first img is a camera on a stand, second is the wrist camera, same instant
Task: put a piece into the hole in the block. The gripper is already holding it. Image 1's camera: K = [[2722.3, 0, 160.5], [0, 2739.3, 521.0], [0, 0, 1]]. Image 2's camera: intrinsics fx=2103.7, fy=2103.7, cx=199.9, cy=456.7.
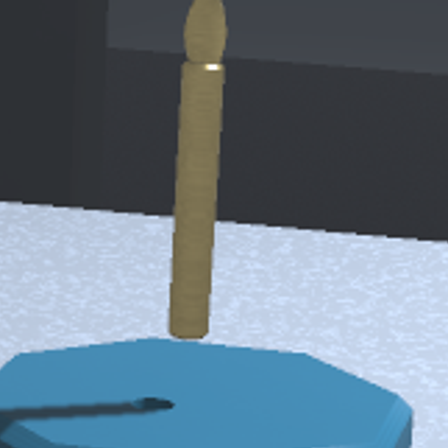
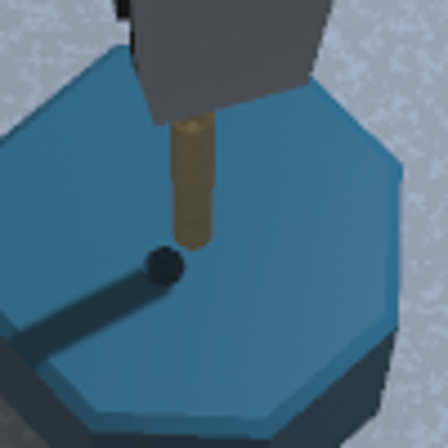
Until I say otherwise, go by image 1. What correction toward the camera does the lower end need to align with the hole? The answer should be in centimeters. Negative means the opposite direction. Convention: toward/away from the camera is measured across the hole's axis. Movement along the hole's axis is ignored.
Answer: +0.01
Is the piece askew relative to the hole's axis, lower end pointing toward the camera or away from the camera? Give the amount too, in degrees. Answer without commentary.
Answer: 0 degrees
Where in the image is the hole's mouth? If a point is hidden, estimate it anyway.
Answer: (153, 404)
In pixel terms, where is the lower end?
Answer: (187, 335)
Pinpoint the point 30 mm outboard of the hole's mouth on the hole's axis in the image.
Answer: (164, 155)
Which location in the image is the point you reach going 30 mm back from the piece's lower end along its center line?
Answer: (202, 83)
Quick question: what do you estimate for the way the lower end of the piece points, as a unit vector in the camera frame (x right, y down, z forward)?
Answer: [-0.05, 0.94, 0.32]
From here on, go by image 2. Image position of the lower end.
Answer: (193, 233)
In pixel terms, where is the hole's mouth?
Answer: (164, 266)
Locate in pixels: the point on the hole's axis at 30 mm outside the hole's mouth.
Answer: (157, 162)
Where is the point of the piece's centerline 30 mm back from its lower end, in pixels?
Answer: (192, 120)
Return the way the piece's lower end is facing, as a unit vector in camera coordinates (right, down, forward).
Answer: [0.00, 0.30, 0.95]
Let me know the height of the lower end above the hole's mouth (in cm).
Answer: 0.86 cm
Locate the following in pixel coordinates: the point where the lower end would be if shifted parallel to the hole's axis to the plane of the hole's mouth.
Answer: (193, 260)
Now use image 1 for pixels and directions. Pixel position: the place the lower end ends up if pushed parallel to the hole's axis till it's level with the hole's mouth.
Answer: (184, 405)
